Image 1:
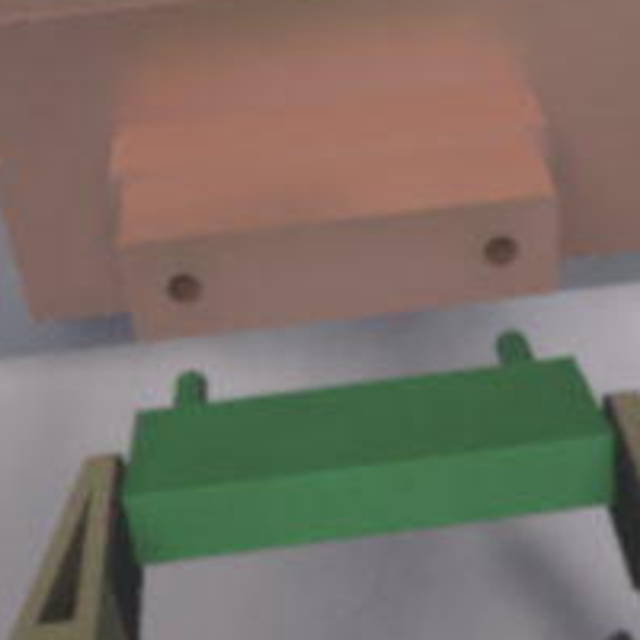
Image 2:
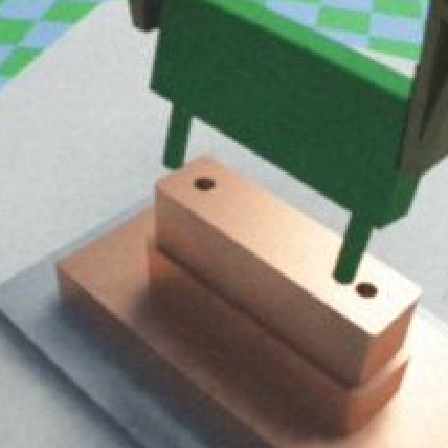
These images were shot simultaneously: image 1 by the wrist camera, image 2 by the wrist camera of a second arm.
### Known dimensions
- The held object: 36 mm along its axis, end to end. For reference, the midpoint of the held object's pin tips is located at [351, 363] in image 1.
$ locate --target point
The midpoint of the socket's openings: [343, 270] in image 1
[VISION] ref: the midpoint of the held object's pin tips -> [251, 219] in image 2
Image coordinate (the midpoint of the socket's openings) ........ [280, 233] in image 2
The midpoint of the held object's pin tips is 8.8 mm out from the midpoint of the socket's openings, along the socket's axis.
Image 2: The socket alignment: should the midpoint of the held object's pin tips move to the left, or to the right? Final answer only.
Right
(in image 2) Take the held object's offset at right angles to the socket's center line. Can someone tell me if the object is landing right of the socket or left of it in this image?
It's landing left of it.
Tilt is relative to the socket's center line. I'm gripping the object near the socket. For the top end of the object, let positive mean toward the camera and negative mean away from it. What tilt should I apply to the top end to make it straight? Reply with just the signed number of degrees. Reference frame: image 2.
9
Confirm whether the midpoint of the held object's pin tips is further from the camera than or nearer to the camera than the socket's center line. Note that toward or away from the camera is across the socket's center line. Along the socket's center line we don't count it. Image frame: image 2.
Nearer
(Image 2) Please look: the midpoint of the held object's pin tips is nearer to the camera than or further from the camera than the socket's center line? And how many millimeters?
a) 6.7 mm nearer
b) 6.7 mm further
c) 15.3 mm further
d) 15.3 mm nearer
a
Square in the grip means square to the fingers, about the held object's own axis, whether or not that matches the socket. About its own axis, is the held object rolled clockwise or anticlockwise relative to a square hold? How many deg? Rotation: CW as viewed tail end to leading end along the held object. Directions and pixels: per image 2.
0°
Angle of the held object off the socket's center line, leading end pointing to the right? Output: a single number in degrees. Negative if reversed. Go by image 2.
-8
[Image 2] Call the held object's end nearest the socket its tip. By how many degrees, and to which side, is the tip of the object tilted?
8° to the left
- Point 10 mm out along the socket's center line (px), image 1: [348, 312]
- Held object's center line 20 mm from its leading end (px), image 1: [362, 433]
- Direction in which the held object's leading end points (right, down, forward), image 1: [-0.09, -0.44, 0.89]
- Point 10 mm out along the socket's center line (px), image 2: [285, 194]
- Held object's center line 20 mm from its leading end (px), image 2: [275, 121]
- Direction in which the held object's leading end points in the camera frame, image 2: [-0.19, 0.82, 0.54]
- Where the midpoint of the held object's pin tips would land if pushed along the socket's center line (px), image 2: [248, 254]
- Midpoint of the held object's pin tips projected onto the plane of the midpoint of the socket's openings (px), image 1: [347, 325]
